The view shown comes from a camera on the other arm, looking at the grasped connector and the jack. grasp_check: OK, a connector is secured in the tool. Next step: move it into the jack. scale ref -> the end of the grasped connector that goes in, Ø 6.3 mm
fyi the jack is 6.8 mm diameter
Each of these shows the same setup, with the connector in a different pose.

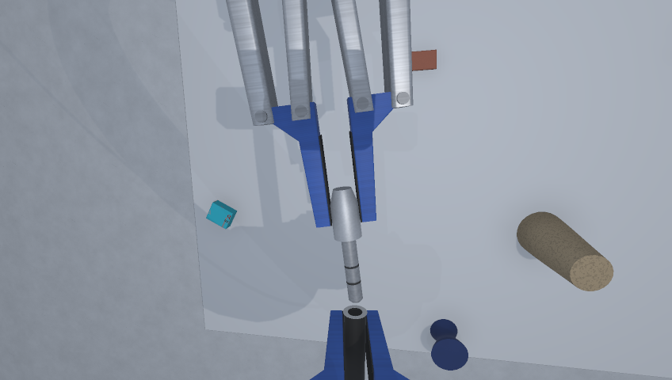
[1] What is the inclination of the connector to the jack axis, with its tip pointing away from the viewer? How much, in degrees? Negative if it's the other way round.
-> -1
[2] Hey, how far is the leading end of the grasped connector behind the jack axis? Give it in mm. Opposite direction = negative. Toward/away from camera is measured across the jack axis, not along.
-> -3.8
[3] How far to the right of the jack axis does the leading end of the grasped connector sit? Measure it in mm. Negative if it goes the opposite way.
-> 0.3
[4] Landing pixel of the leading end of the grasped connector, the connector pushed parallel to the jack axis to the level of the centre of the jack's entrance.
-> (355, 316)

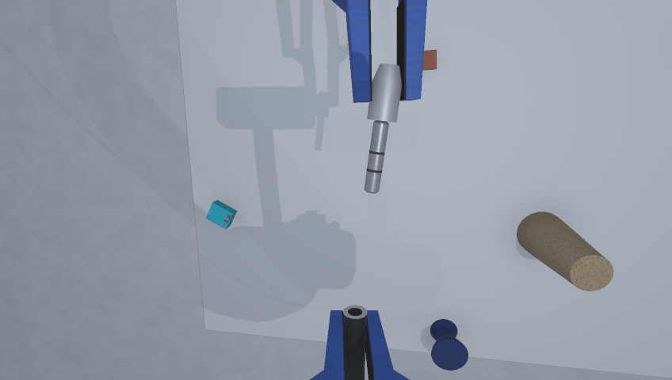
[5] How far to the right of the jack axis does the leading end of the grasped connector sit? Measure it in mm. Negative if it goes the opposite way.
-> 6.1
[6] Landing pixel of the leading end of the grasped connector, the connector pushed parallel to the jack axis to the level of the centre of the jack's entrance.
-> (368, 312)

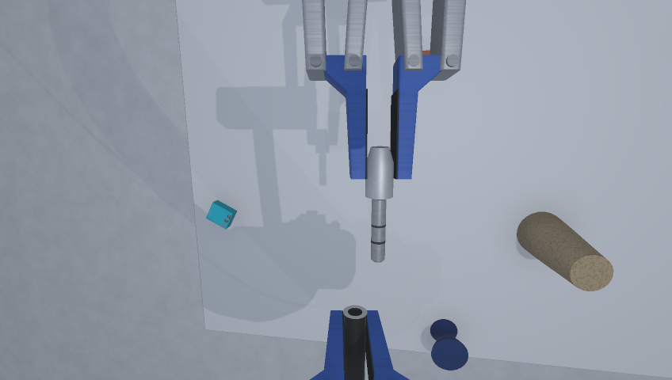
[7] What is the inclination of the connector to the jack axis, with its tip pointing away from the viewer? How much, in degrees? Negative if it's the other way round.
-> 0
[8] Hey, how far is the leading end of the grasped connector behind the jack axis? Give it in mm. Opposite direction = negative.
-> 3.3
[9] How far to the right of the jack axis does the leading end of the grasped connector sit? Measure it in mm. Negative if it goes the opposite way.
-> 9.8
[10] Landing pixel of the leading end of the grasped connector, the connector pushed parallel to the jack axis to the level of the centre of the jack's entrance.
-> (376, 309)
